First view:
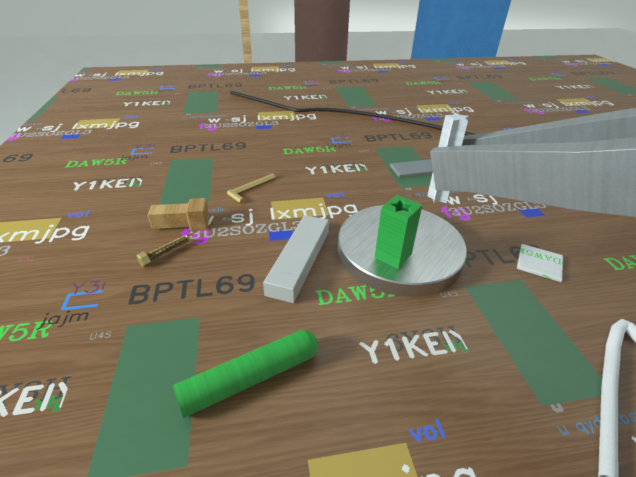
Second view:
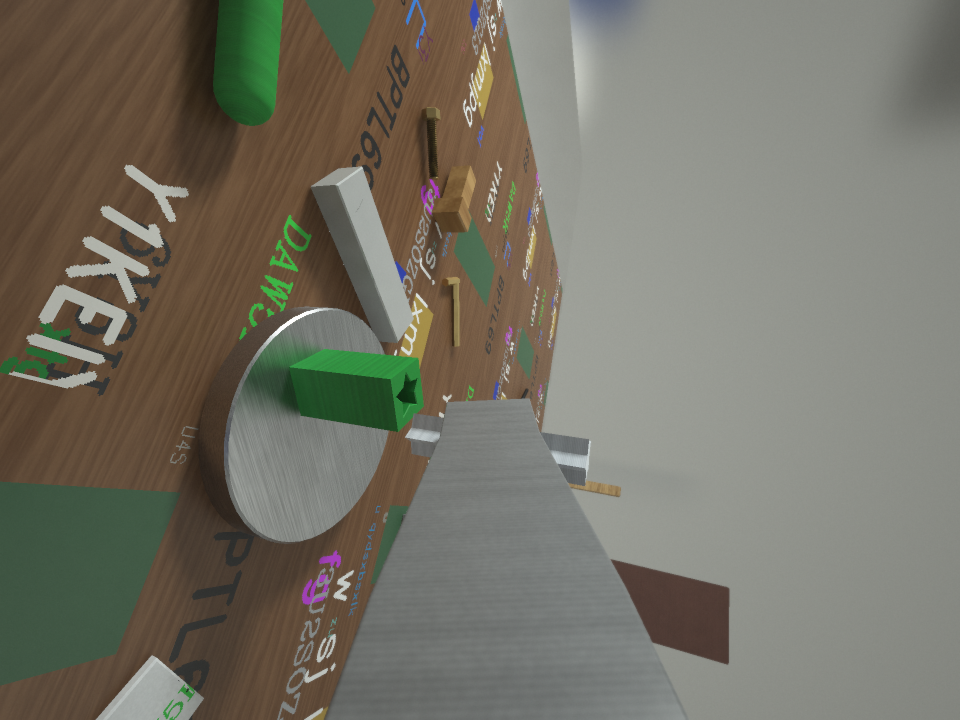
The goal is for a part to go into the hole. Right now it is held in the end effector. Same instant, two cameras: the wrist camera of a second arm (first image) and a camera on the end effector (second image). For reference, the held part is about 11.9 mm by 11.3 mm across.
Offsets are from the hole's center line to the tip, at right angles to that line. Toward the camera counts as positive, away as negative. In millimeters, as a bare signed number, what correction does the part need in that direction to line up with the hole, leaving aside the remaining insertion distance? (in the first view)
-7
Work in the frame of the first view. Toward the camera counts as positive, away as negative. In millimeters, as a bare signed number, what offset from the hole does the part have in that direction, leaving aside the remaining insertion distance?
7
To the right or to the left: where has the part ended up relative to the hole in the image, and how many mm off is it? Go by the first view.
To the right, 20 mm
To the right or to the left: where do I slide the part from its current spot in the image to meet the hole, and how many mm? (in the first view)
To the left, 20 mm
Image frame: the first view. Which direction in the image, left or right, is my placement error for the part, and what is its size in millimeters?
Right, 20 mm
